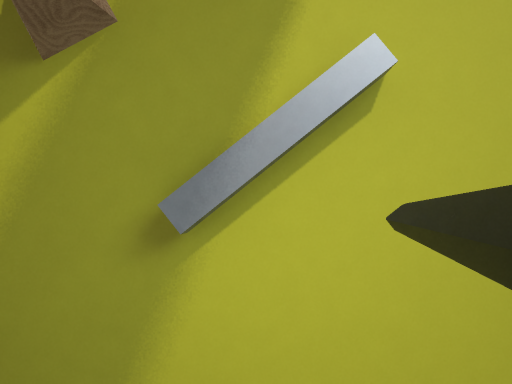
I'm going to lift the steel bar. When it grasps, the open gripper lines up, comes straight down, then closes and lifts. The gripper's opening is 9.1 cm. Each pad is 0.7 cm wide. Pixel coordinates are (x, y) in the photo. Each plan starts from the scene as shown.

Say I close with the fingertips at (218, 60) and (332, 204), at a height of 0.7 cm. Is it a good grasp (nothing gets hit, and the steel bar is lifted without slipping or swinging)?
Yes.

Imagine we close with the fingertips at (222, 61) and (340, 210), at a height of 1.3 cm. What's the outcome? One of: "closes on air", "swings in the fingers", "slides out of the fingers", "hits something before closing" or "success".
success

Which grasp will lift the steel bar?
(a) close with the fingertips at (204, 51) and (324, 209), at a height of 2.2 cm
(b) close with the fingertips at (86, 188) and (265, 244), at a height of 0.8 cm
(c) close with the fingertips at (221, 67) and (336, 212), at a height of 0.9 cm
(c)

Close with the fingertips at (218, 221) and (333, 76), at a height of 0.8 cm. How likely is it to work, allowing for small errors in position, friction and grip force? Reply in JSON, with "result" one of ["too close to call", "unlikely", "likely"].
{"result": "unlikely"}

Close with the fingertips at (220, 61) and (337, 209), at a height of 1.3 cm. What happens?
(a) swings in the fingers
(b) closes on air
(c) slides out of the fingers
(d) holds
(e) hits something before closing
d

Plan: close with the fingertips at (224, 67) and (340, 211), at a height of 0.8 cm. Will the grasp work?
Yes

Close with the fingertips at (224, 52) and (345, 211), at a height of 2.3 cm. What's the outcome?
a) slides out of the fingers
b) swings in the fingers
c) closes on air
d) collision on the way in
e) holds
c
